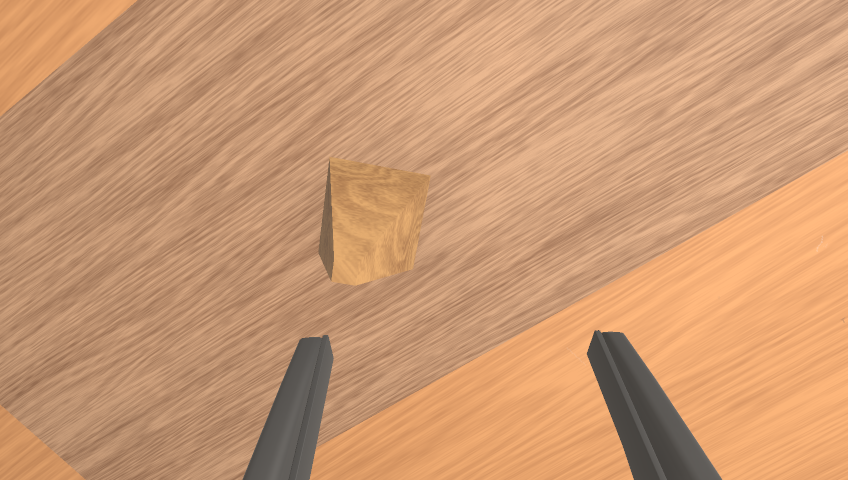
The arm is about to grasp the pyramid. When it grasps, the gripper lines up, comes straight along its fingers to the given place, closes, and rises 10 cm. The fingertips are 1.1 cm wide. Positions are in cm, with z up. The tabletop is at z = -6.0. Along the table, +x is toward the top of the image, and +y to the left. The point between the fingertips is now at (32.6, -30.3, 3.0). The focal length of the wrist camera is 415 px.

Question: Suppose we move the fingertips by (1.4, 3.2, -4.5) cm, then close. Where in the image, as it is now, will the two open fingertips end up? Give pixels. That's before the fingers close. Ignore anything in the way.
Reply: (273, 255) and (470, 251)

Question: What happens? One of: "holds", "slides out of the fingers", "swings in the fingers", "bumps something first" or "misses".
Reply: holds
